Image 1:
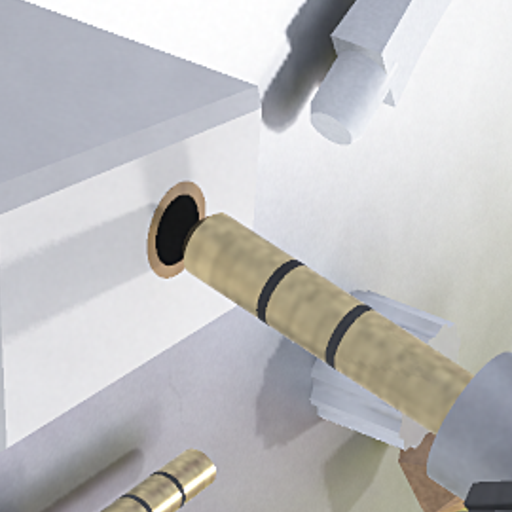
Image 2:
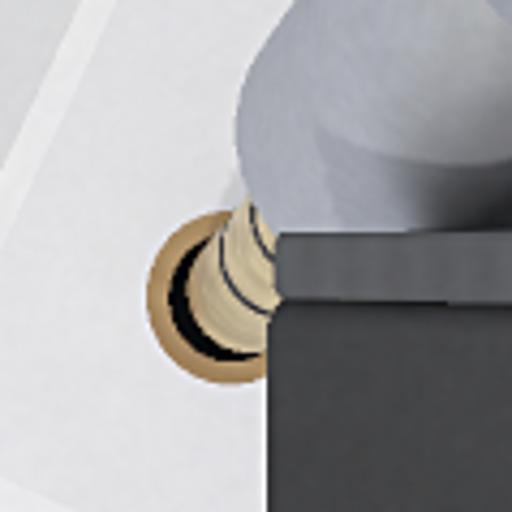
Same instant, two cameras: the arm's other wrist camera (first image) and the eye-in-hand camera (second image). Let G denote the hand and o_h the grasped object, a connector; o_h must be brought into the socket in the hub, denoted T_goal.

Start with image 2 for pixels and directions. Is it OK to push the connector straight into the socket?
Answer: Not yet. Swing the connector's tail end 11° down in the image and 5° farther from the camera, pivoting on its tip. Then push it straight in.
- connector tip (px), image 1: [200, 238]
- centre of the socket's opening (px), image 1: [177, 230]
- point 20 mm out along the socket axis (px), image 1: [376, 306]
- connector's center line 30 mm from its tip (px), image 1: [471, 416]
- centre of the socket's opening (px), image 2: [230, 297]
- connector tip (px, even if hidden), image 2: [246, 295]
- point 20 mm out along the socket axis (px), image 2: [364, 278]
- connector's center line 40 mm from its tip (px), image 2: [454, 71]
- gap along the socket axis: 2.4 mm
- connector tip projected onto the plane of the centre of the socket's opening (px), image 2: [231, 297]
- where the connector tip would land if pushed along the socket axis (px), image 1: [177, 229]
